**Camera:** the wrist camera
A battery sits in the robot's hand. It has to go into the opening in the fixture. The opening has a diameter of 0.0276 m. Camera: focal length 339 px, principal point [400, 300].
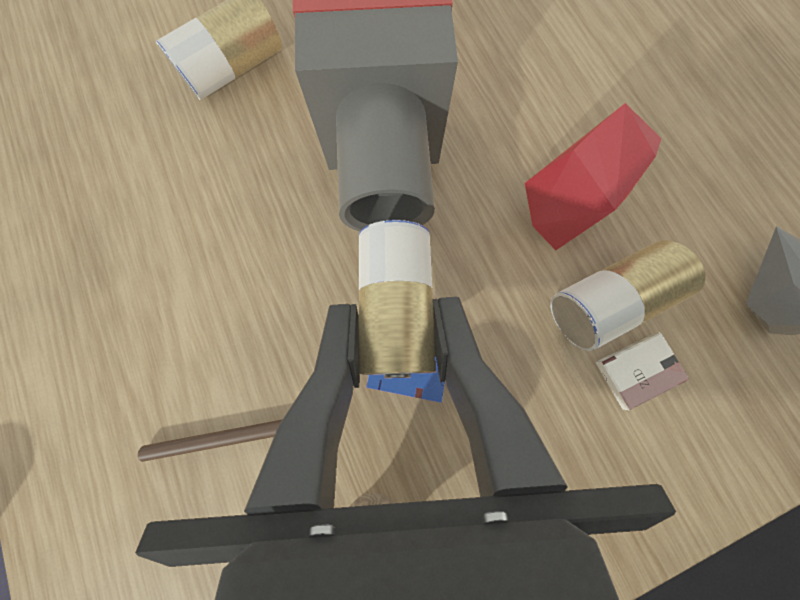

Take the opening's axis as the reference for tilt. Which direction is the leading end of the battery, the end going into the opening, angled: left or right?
right

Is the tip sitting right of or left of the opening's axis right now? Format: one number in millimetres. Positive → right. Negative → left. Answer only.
2.2

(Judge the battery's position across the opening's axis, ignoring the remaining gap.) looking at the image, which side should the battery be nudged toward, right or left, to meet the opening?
left

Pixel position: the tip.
[394, 235]

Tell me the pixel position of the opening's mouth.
[387, 215]

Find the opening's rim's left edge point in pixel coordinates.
[350, 217]

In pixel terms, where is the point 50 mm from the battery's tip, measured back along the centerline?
[397, 374]

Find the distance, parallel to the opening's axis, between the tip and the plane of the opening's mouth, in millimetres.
8.2 mm
